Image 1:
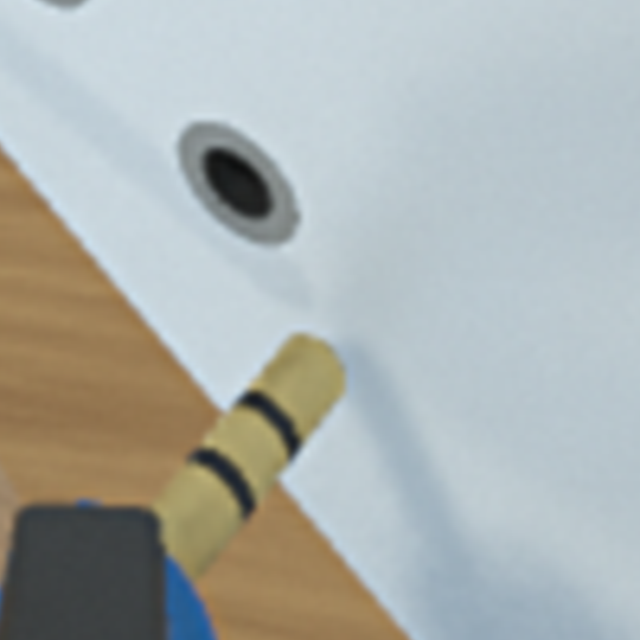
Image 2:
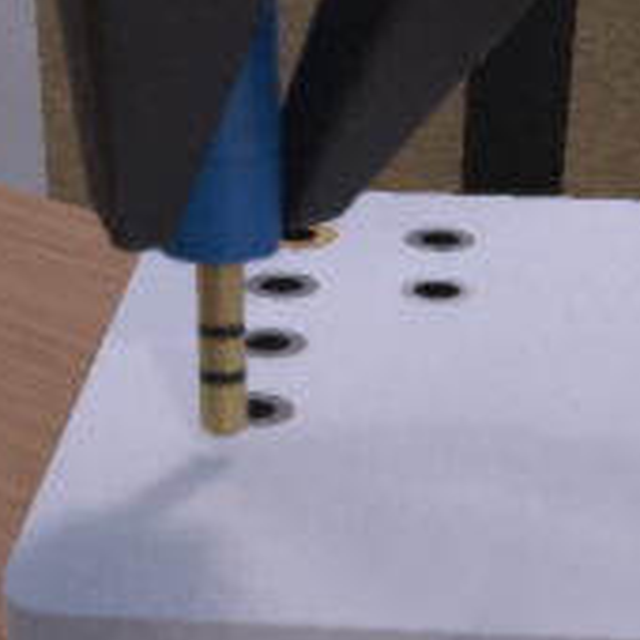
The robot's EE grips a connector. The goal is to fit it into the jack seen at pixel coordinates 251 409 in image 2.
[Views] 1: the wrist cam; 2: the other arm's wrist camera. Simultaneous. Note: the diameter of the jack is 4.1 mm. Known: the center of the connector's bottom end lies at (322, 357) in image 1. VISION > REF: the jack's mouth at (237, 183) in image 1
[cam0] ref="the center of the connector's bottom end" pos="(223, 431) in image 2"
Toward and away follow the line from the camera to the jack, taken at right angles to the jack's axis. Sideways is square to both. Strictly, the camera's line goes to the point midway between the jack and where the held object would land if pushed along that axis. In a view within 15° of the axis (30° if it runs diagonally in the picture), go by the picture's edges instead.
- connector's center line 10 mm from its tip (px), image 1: (191, 520)
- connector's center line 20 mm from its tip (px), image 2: (217, 162)
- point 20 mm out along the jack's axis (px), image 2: (249, 158)
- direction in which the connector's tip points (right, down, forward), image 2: [0.00, 0.87, 0.50]
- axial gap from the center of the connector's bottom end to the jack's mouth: 2 mm
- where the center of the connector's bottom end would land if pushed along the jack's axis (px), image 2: (224, 452)
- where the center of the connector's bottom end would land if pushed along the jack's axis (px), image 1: (341, 330)

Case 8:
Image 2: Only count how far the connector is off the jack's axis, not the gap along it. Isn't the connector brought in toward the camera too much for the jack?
Yes

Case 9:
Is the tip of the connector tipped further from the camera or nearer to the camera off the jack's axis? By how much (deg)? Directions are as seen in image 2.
nearer, 3°

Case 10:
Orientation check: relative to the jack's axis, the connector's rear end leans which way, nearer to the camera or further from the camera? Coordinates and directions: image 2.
further
